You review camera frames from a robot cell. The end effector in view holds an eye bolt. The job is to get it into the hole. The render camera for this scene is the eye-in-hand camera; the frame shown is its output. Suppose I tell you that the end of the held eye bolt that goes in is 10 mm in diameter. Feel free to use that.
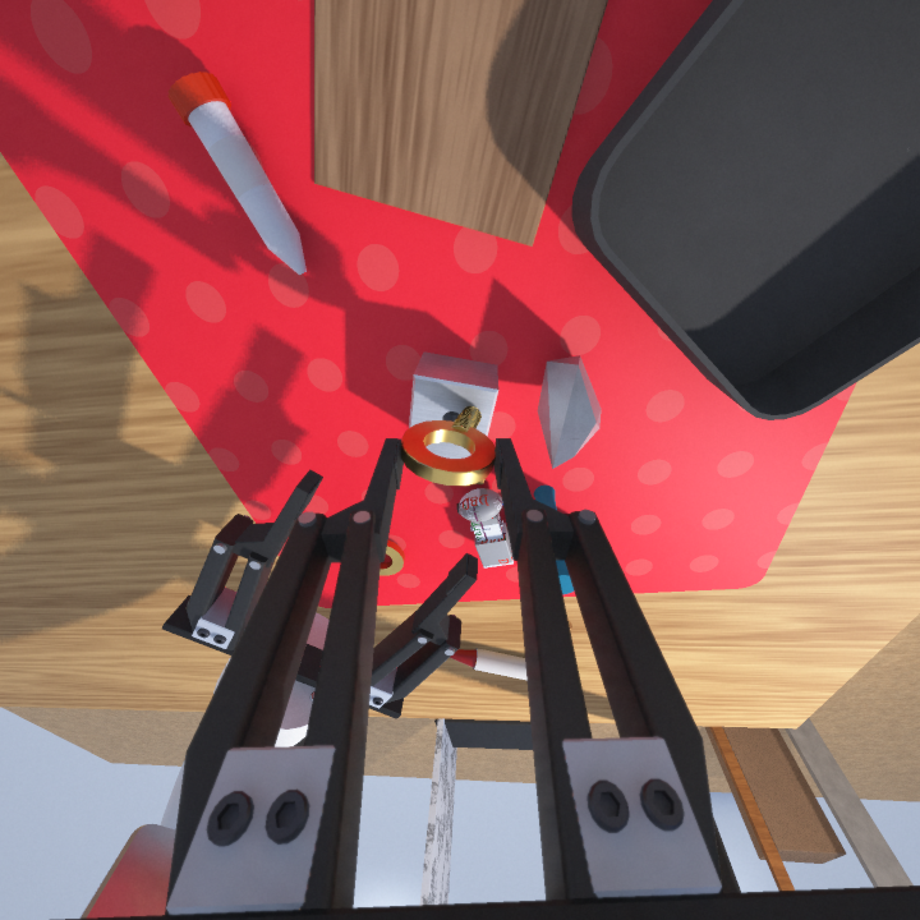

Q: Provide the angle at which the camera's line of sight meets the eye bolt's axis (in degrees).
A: 28.4
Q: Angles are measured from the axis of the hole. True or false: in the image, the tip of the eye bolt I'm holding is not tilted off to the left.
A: True
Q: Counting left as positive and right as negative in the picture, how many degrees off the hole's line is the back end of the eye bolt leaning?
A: 13.6°
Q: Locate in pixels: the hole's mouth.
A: (452, 421)
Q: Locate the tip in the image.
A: (471, 415)
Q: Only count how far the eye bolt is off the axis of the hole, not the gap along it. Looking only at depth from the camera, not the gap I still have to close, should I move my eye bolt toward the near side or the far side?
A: Toward the far side.
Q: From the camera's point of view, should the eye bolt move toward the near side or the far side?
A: Toward the far side.
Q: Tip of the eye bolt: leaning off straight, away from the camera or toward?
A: Away
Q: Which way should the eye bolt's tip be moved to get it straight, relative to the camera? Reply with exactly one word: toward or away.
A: toward
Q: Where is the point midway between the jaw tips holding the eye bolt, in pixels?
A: (448, 451)
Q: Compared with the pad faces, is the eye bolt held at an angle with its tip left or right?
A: right
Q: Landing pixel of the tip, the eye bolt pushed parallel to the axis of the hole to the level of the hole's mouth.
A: (471, 414)
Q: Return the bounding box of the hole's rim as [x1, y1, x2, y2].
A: [441, 411, 463, 430]
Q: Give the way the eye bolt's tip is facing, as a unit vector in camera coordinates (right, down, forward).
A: [0.29, -0.51, 0.81]
